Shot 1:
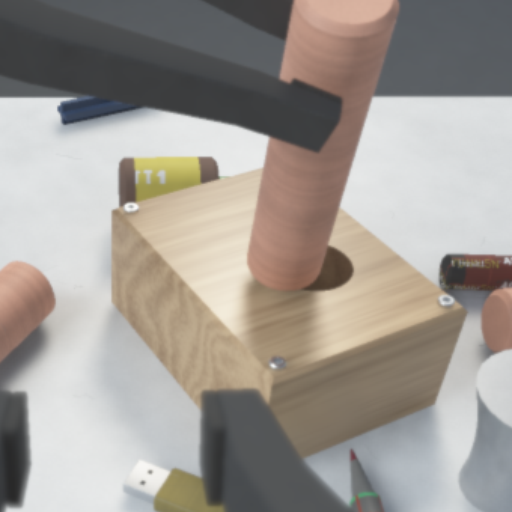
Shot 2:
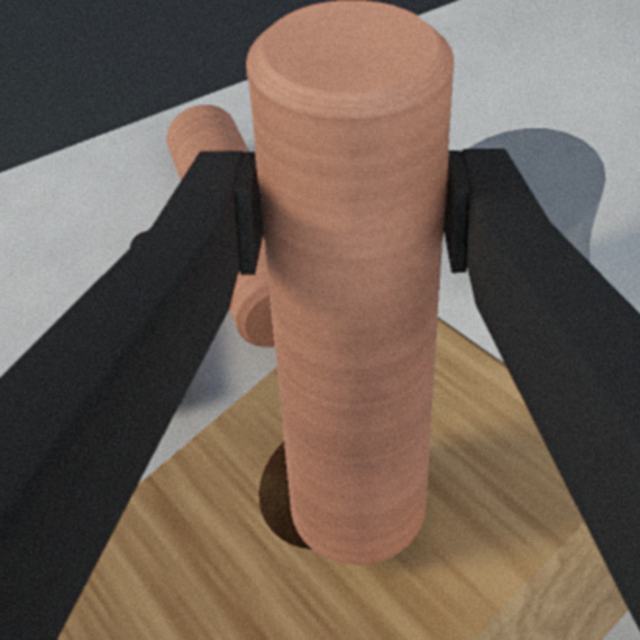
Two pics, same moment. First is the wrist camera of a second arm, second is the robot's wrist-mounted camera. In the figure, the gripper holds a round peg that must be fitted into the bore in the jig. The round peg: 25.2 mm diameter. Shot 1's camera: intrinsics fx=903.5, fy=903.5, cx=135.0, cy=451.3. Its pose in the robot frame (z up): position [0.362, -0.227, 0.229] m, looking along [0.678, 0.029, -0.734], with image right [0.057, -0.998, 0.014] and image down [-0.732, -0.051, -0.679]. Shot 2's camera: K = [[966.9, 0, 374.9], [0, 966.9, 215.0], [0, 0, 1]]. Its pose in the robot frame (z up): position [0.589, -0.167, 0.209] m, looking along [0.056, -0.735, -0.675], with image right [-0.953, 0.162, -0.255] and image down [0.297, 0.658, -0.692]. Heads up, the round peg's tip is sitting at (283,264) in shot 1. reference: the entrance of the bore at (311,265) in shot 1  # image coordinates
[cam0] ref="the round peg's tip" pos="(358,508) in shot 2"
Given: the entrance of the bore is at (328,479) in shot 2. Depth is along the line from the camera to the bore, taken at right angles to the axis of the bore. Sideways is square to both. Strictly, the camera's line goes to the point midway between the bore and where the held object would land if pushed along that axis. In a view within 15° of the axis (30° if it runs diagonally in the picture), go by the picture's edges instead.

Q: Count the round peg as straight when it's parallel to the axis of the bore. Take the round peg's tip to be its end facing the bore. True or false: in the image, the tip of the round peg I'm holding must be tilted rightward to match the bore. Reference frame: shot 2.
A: True

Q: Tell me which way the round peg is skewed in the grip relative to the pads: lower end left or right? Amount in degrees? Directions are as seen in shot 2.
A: 0°

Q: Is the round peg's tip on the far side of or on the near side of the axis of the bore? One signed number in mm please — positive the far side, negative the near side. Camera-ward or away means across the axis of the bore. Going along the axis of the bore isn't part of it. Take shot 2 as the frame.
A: -12

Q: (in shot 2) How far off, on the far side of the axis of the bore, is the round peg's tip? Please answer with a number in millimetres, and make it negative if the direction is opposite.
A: -12

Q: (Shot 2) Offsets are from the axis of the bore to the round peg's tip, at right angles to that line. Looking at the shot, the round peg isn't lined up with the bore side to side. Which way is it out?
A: Right

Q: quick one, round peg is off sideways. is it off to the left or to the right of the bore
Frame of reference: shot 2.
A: to the right
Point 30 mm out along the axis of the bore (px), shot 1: (325,188)
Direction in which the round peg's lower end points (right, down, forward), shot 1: [-0.01, 0.46, 0.89]
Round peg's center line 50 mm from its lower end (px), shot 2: (355,328)
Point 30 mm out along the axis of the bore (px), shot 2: (279,394)
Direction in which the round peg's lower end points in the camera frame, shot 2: [0.00, 0.75, 0.66]
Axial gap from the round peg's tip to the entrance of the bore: 4 mm
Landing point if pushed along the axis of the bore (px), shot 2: (364,518)
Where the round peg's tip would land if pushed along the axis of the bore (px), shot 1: (281,274)

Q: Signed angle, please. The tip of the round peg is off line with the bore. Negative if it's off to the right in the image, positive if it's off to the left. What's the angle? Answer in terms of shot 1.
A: 3°

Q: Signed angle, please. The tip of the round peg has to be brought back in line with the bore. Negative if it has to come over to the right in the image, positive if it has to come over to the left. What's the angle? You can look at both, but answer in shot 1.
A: -3°
